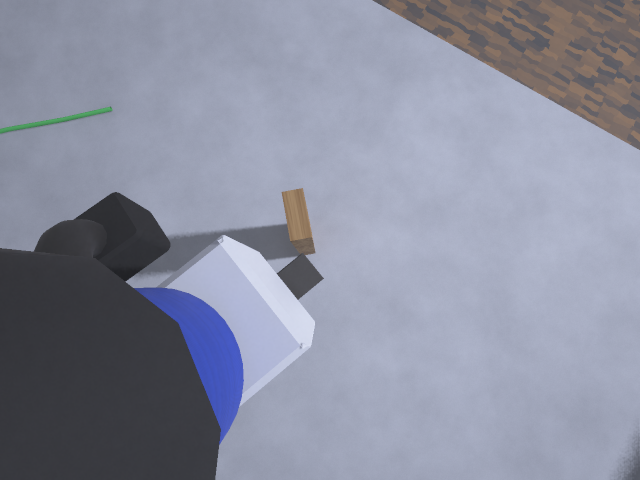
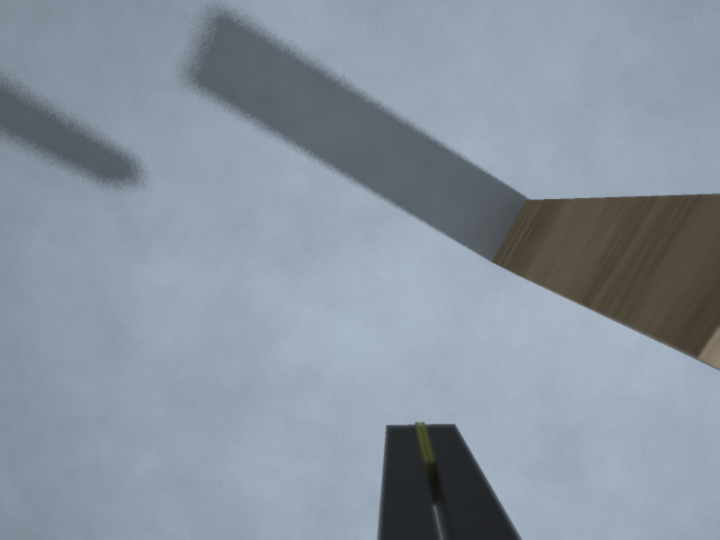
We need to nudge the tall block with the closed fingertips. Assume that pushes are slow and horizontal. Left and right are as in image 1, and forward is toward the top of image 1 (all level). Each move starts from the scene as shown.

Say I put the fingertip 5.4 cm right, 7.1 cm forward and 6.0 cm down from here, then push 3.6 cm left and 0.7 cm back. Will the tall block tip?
Yes

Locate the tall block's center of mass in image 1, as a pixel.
(302, 228)

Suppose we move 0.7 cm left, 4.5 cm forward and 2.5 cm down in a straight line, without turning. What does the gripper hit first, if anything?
Nothing
